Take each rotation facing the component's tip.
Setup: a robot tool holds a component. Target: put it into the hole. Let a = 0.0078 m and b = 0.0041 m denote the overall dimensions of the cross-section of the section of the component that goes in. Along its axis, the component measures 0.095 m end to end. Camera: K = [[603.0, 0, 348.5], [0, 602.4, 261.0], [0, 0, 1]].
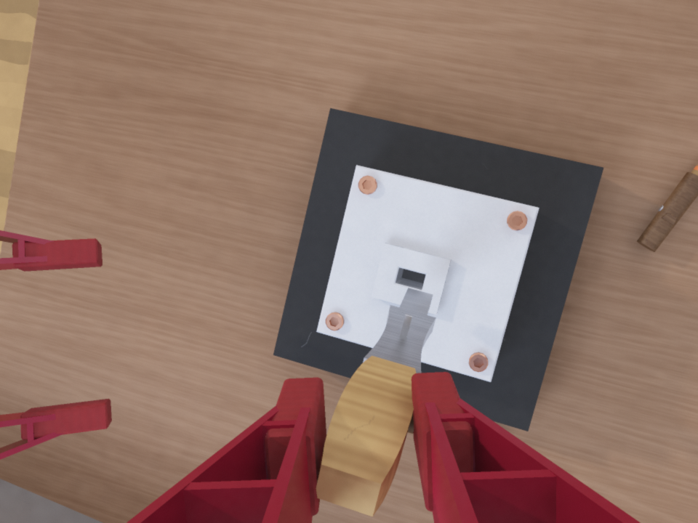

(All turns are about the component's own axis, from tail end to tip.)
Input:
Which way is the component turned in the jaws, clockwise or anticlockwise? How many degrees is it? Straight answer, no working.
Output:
15° anticlockwise
